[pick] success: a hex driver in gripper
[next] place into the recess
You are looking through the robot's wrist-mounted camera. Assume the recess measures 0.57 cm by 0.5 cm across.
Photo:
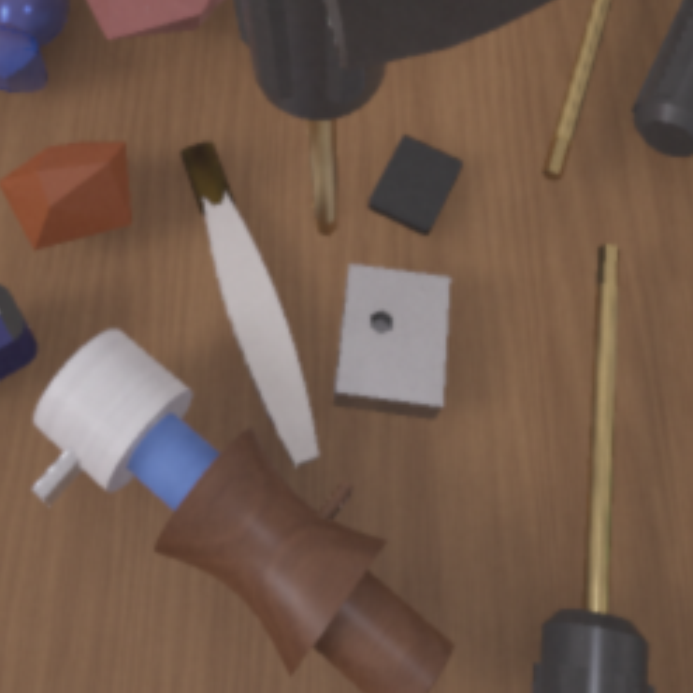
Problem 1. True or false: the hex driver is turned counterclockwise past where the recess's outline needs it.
True

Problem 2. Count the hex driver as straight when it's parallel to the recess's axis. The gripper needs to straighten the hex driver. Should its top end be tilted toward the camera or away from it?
away

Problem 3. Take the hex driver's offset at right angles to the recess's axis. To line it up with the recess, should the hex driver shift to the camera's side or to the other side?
the camera's side

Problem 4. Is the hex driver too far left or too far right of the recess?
left

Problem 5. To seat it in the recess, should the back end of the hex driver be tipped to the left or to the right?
right

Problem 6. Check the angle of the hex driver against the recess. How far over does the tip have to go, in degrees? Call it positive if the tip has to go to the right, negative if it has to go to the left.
-2.6°

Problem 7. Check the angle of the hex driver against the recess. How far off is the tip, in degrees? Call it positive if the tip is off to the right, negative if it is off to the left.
+2.6°
